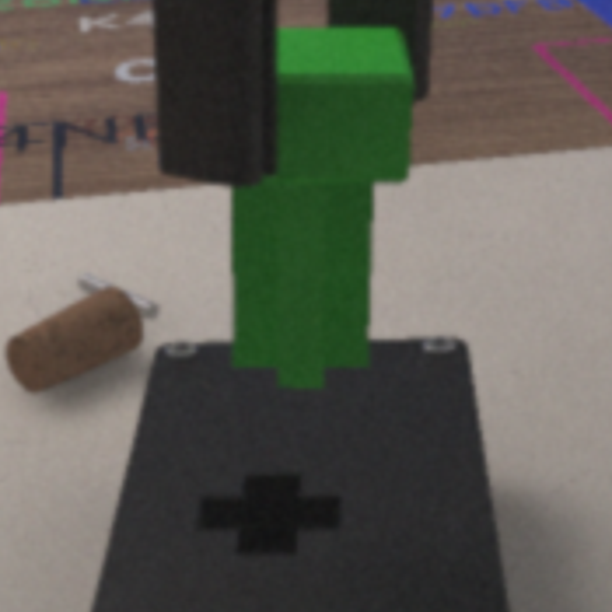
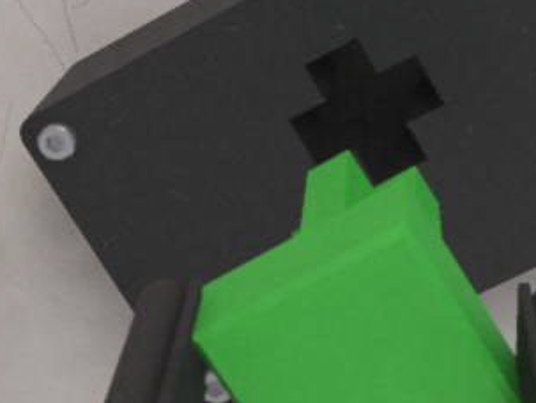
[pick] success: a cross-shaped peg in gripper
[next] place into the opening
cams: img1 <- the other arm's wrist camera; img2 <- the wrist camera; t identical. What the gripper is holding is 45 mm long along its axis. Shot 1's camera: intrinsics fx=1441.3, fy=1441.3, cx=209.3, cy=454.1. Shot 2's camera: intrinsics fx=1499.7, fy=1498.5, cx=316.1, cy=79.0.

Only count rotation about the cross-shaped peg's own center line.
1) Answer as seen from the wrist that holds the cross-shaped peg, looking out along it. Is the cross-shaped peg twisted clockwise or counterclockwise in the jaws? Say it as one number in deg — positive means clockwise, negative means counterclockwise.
-30.6

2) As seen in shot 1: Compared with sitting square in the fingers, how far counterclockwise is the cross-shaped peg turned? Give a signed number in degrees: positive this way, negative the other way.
30.6

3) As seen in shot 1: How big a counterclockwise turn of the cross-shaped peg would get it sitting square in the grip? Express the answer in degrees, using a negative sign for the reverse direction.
-30.6
